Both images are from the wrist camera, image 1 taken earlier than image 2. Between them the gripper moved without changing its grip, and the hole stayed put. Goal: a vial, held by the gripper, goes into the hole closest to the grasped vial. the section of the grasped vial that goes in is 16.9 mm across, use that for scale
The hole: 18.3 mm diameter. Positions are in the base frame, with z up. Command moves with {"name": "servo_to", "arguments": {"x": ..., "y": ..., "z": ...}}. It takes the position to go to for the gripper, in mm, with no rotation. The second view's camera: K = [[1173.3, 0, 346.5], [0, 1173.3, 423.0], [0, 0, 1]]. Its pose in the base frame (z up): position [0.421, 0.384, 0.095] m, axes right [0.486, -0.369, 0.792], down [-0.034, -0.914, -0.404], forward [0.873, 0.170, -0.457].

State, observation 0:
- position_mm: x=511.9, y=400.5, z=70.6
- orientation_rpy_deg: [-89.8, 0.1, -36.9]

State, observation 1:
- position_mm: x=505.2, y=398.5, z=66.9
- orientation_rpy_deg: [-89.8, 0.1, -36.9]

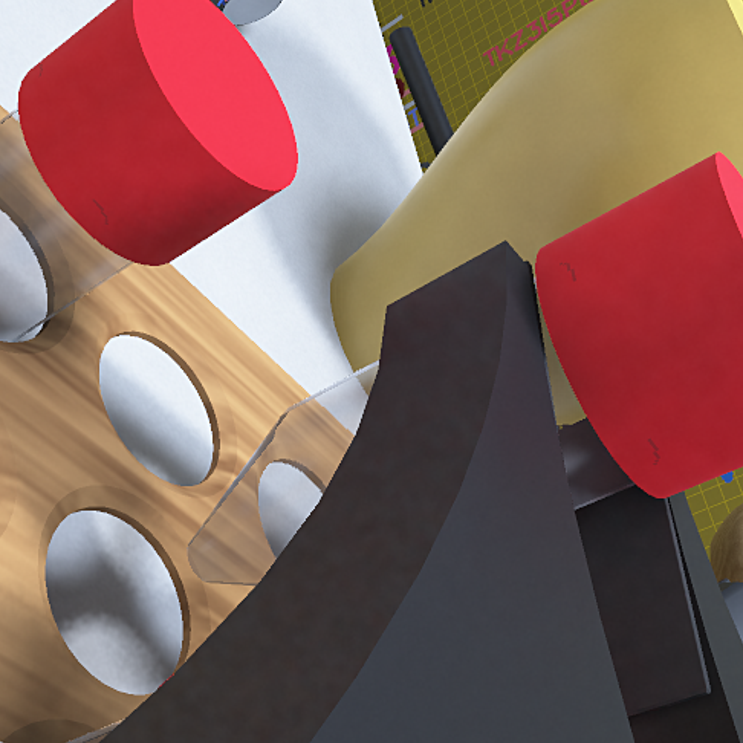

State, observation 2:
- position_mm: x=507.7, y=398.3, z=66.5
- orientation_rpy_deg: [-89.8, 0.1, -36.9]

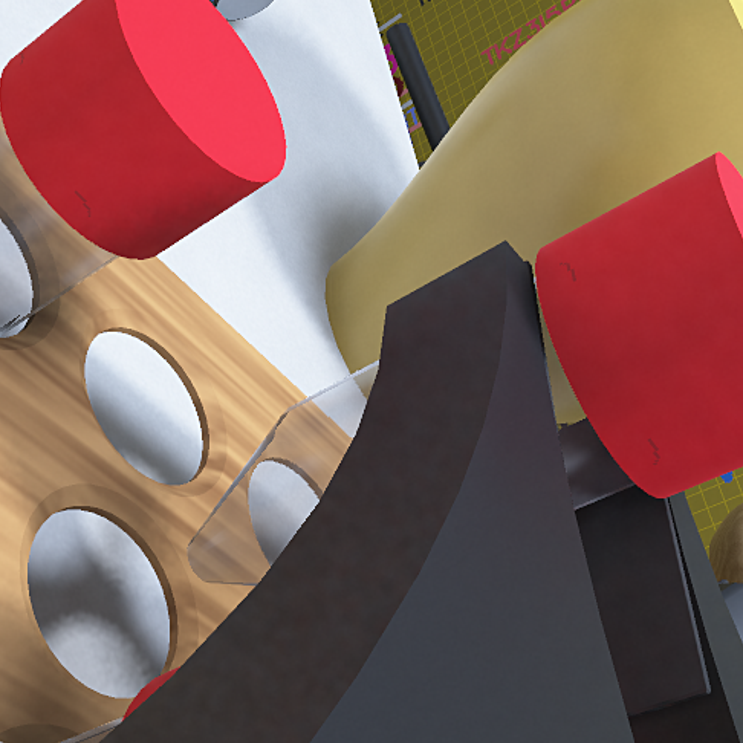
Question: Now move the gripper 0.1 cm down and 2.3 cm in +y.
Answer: {"name": "servo_to", "arguments": {"x": 507.7, "y": 421.3, "z": 65.5}}
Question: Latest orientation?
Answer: [-89.8, 0.1, -36.9]
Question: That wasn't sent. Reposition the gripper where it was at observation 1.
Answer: {"name": "servo_to", "arguments": {"x": 505.2, "y": 398.5, "z": 66.9}}
